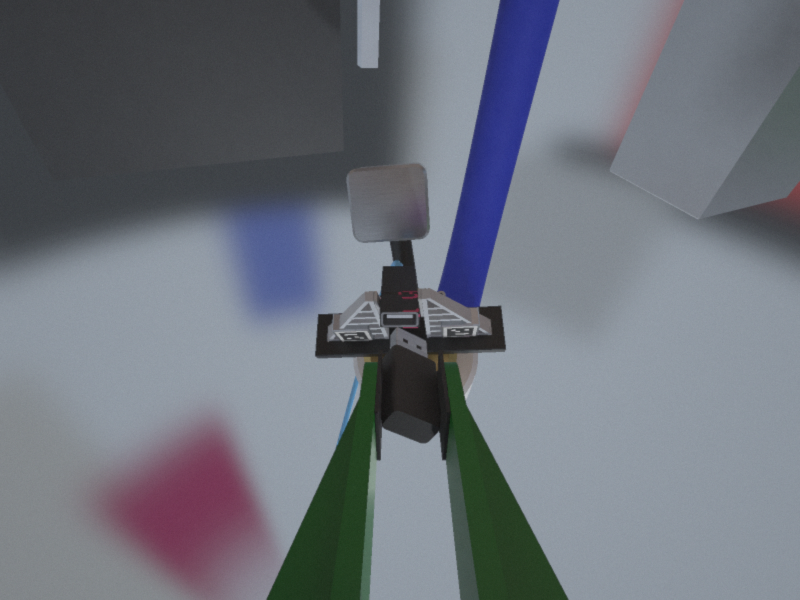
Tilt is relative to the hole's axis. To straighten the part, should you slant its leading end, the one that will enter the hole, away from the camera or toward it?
away

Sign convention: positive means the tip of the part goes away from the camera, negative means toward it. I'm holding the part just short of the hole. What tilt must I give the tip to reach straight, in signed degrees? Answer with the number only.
3.9

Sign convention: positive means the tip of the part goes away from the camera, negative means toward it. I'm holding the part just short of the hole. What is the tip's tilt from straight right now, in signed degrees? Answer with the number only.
-3.9

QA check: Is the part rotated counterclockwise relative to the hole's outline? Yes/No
No

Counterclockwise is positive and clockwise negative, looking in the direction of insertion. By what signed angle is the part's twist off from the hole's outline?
-31.1°

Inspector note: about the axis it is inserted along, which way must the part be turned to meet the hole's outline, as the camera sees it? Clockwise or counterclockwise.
counterclockwise

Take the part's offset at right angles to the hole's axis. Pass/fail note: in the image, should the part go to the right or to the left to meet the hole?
To the left

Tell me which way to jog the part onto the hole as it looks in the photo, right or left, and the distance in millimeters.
Left, 2.9 millimeters

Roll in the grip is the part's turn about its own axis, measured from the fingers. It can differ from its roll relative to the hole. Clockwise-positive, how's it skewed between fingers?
+31.1°

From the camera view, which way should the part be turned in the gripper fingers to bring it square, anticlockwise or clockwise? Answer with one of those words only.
anticlockwise
